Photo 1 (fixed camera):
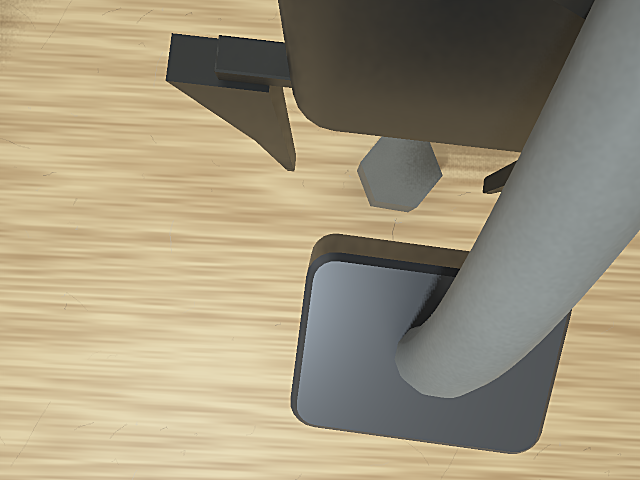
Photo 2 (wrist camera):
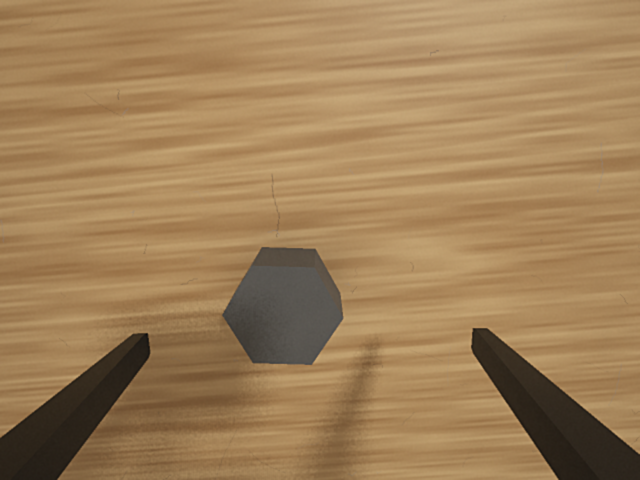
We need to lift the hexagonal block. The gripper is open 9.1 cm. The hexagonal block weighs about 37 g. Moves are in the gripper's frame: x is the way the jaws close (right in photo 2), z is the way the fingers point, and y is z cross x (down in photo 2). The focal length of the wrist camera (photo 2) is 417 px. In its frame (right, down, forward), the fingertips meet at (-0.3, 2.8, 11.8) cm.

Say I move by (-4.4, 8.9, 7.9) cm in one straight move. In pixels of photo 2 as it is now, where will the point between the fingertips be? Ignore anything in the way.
(233, 425)

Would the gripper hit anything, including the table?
Yes

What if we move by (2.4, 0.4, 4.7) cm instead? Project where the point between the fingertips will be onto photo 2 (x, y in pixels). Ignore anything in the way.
(374, 292)

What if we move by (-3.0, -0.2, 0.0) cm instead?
(202, 337)
